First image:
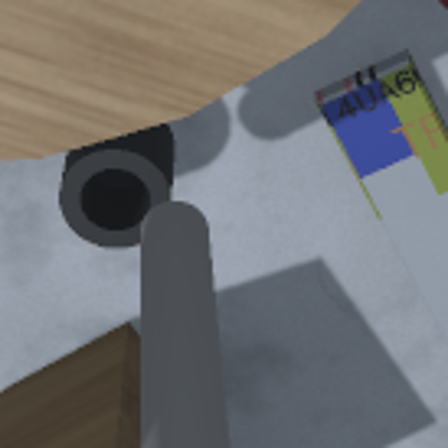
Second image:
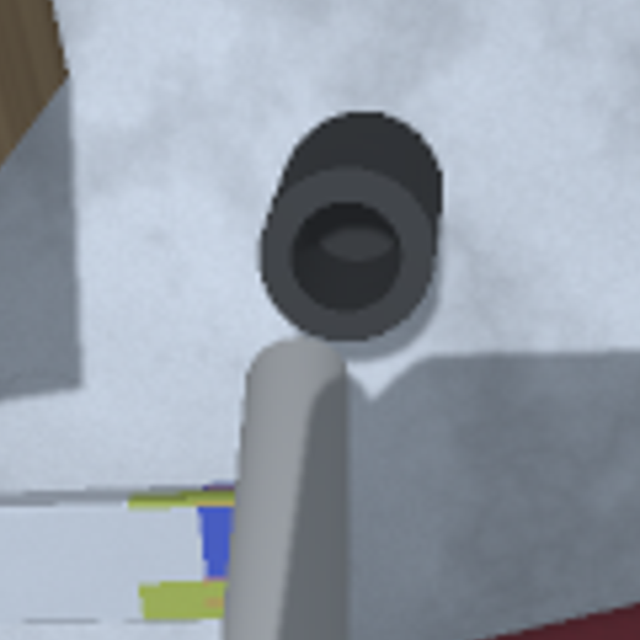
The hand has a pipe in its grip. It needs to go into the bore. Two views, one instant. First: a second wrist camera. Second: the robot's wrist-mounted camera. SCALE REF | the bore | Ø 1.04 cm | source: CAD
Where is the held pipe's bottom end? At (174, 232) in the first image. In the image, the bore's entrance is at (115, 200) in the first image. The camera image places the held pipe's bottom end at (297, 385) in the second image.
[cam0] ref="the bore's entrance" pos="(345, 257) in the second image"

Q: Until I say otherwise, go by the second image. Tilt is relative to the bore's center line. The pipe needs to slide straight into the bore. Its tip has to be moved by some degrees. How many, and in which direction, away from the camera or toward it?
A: 4 degrees, away from the camera.
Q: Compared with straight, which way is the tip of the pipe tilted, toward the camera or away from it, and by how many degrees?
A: Toward the camera, 4°
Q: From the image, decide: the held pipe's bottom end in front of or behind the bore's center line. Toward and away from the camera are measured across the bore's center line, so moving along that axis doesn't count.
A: Behind
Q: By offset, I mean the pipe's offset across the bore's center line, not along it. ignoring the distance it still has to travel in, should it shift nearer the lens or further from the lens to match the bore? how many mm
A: nearer the lens, 9.0 mm
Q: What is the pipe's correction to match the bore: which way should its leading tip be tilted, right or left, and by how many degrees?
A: Right, 6 degrees
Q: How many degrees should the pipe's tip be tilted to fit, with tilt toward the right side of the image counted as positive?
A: 6°
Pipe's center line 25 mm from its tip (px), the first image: (178, 306)
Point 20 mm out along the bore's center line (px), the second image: (325, 339)
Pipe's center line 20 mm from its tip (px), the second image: (291, 500)
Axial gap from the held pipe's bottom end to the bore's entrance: 0.0102 m
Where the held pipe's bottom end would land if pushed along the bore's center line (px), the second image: (309, 343)
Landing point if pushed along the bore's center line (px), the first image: (176, 199)
